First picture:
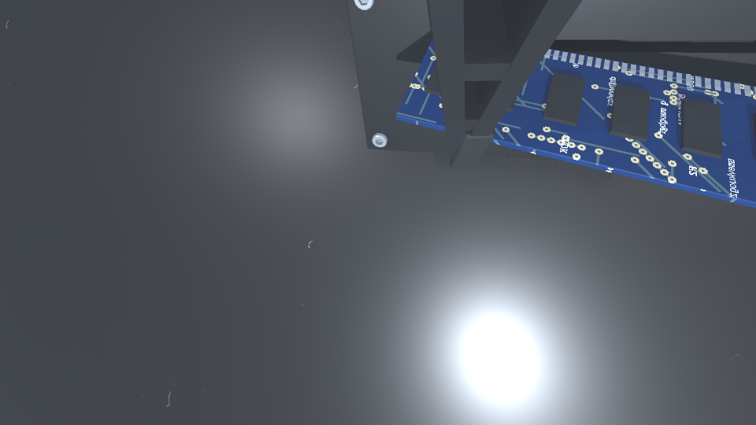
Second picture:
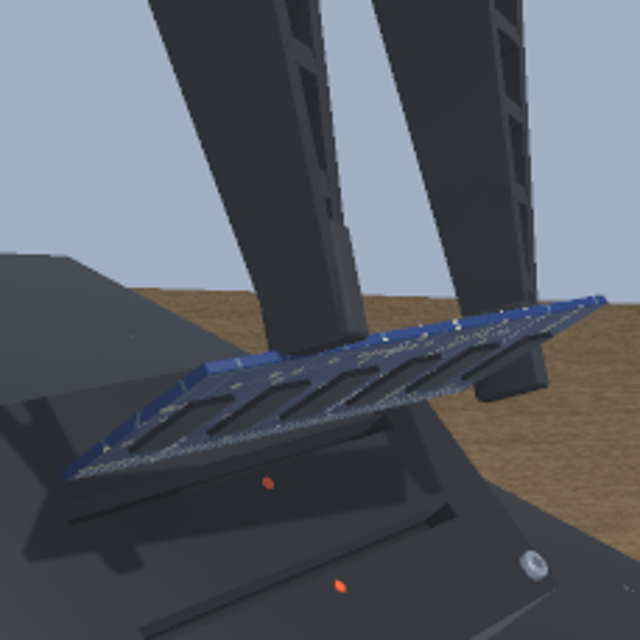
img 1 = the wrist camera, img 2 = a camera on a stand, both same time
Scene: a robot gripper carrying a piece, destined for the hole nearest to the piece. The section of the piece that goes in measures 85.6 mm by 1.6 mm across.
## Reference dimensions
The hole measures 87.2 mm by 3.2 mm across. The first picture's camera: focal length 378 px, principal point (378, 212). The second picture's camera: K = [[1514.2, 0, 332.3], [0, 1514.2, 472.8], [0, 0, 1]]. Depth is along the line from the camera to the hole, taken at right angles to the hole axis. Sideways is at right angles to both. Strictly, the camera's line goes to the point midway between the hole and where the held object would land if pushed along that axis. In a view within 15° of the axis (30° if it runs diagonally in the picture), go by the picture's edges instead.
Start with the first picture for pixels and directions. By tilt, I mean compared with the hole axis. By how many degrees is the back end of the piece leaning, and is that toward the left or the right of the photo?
14°, toward the left.
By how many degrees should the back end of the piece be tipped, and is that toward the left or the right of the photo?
14°, toward the right.
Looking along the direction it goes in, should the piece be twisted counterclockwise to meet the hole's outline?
Yes.
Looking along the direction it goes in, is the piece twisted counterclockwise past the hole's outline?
No.
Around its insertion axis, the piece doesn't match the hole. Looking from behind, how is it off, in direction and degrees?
Clockwise by 5°
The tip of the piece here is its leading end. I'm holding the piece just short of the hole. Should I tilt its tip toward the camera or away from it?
Away from the camera.
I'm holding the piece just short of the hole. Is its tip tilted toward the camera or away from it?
Toward the camera.
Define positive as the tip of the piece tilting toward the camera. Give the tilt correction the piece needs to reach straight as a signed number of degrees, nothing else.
-3
